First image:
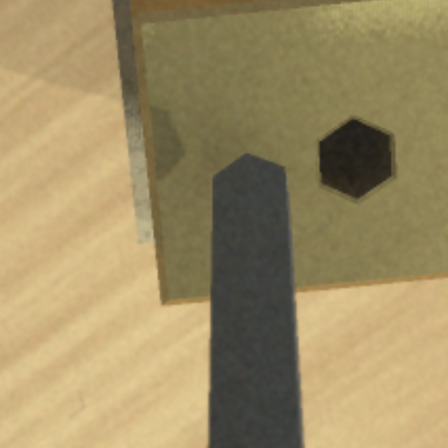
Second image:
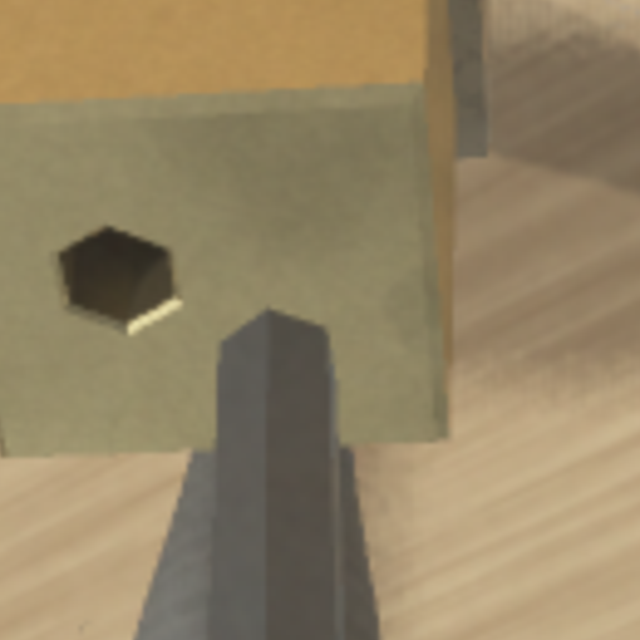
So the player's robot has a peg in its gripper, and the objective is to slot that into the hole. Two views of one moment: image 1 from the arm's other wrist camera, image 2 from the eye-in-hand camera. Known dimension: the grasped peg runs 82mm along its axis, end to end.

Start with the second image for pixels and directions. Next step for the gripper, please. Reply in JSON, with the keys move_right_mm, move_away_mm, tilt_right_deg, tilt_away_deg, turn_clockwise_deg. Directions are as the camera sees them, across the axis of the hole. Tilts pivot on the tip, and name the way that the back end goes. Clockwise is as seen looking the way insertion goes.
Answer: {"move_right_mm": -12.1, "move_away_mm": 2.4, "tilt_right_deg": -2, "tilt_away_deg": 13, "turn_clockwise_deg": 4}

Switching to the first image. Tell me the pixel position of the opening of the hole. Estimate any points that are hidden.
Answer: x=355, y=160

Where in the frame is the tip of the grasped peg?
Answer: x=251, y=190

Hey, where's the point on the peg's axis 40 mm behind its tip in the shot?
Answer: x=256, y=395

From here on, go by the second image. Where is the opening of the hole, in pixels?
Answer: x=117, y=280

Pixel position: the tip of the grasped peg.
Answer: x=277, y=363

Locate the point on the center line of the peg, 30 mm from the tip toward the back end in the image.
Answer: x=278, y=610

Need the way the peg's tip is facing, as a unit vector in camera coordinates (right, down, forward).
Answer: [-0.01, -0.68, 0.74]

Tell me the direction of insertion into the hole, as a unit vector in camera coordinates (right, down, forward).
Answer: [0.05, -0.82, 0.57]

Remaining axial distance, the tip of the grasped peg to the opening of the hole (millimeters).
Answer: 9.3 mm

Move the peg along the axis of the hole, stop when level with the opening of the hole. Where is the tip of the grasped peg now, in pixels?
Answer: x=284, y=274

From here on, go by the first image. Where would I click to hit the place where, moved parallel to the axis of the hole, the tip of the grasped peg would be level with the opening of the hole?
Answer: x=246, y=170
